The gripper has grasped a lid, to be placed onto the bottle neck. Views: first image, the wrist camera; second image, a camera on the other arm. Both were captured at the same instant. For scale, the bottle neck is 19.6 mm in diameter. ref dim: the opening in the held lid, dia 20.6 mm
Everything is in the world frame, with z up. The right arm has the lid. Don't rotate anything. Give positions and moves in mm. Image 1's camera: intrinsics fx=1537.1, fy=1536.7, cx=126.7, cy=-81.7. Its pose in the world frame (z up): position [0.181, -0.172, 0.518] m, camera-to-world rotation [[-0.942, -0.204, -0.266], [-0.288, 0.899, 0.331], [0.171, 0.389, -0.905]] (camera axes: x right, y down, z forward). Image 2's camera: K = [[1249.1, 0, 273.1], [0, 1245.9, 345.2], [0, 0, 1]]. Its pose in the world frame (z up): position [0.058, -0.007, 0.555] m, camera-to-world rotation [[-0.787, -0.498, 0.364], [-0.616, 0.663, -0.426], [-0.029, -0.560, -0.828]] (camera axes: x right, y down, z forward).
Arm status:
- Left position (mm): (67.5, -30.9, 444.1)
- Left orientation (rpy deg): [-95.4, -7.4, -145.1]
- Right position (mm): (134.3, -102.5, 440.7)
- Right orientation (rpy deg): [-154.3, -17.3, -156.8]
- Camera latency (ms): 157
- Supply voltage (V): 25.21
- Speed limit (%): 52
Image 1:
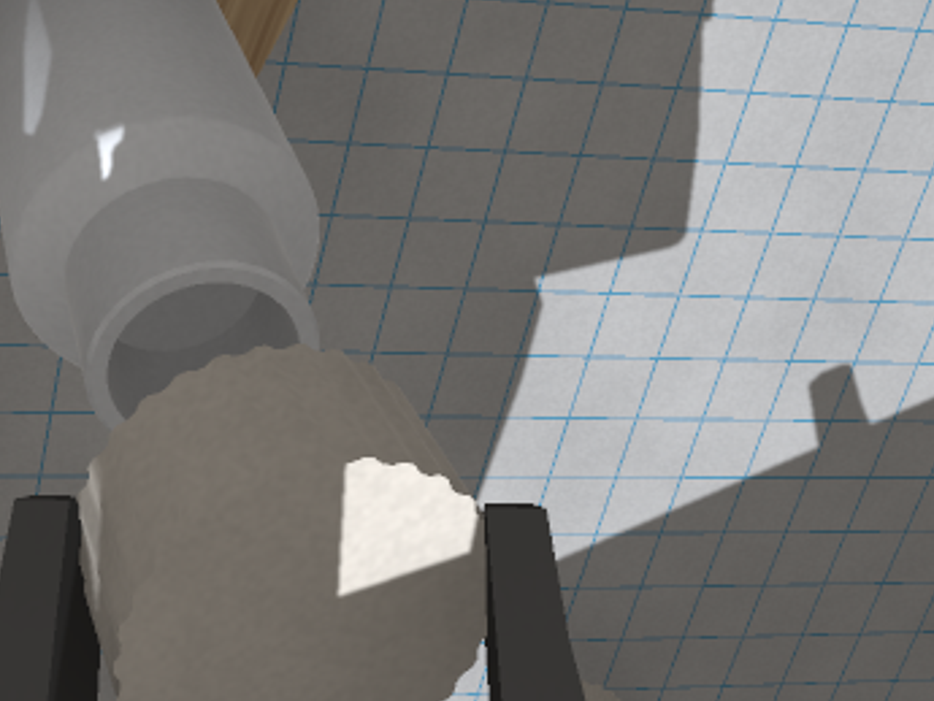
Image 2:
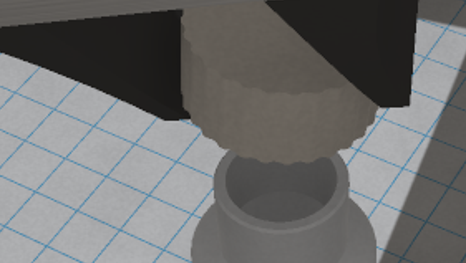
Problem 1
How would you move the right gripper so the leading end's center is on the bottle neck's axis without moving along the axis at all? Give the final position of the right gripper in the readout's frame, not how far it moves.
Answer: (133.9, -101.5, 440.7)
